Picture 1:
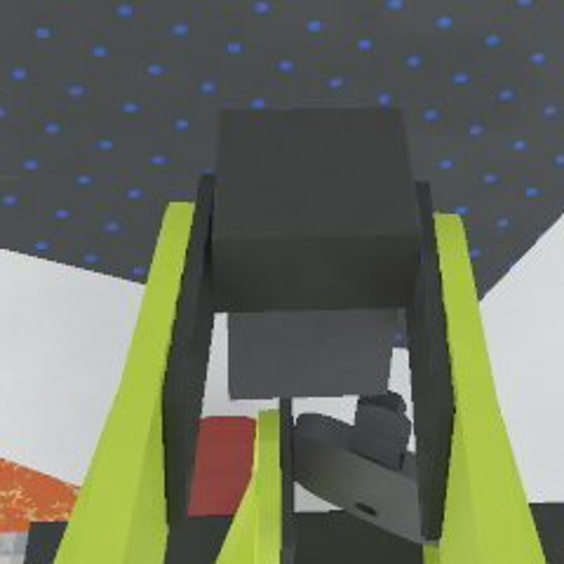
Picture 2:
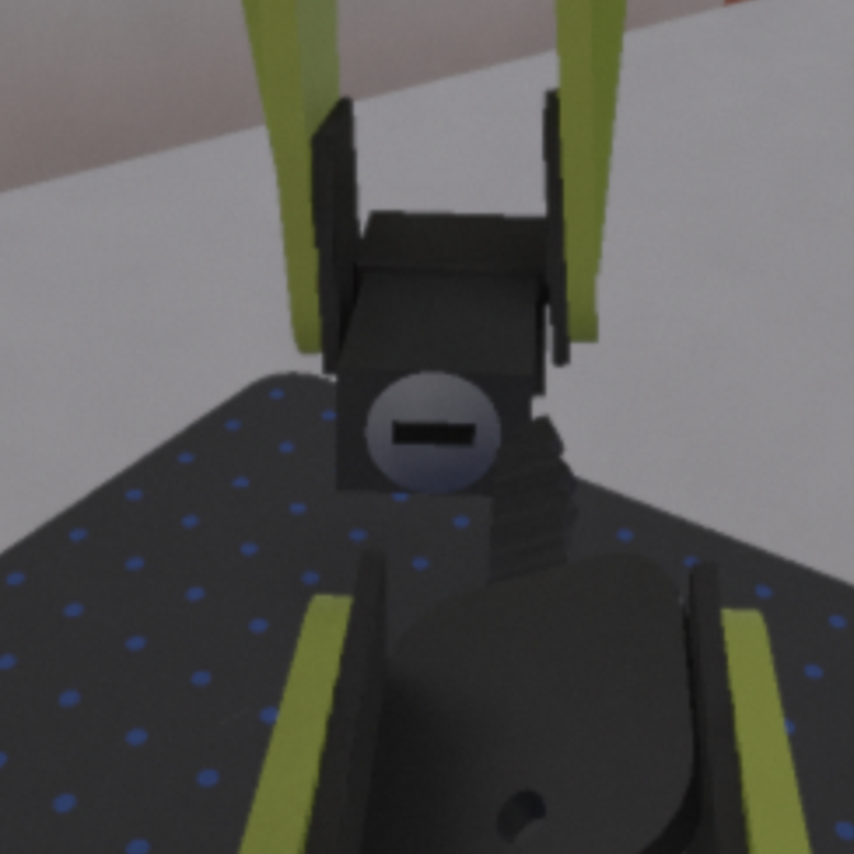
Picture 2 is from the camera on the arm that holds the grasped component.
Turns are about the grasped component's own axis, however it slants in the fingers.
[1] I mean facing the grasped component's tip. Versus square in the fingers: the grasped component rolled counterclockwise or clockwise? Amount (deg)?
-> clockwise, 22 deg
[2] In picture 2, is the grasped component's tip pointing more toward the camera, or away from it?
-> away
